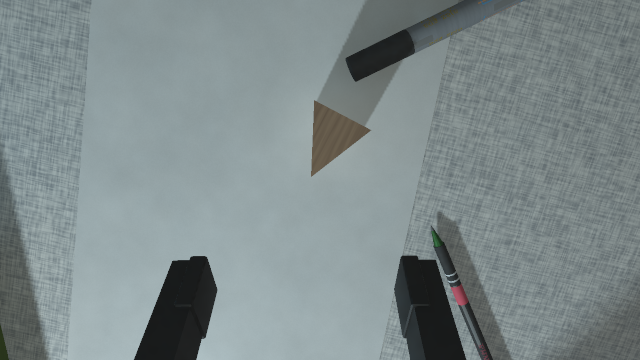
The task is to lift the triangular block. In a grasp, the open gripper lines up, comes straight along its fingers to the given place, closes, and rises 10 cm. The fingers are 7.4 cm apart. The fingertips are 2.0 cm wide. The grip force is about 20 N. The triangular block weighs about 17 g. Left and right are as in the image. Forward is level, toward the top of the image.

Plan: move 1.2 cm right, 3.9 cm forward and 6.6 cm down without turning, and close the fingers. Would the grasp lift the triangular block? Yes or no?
No
